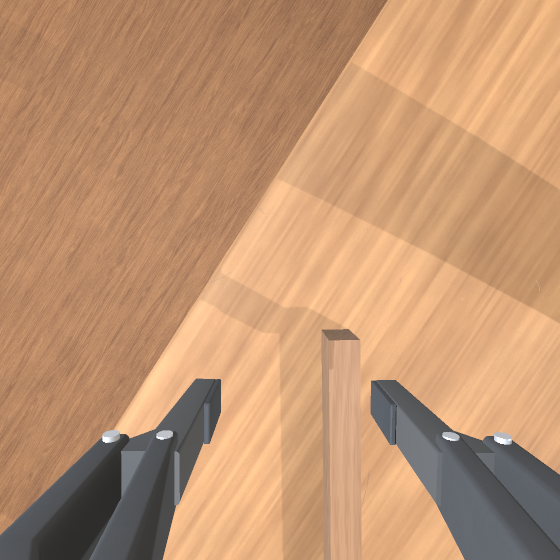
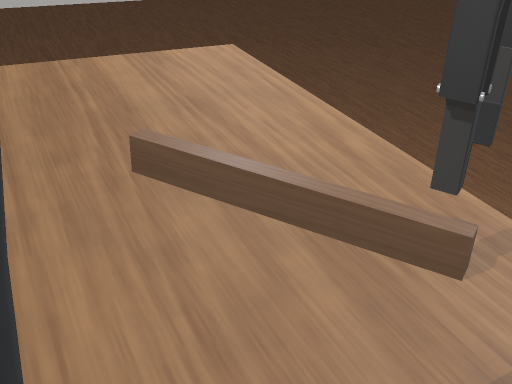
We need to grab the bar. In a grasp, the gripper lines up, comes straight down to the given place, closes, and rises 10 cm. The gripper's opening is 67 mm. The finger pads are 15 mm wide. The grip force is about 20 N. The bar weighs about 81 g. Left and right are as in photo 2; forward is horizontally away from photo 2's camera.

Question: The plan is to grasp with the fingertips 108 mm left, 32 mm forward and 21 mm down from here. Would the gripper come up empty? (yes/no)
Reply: yes
